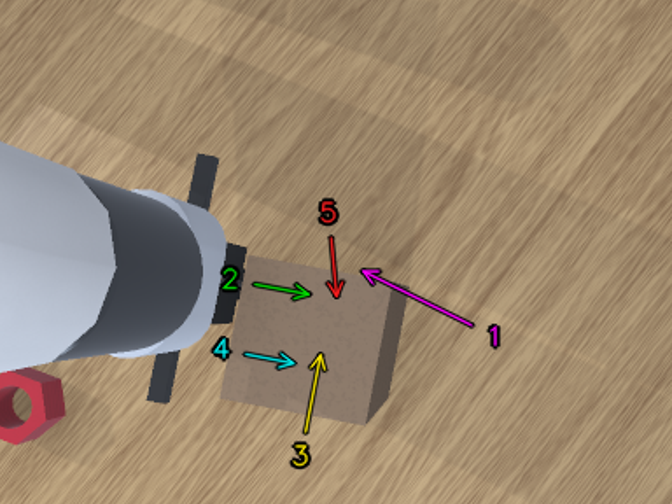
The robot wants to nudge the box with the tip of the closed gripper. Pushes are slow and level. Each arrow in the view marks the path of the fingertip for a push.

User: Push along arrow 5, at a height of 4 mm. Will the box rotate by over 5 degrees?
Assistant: No
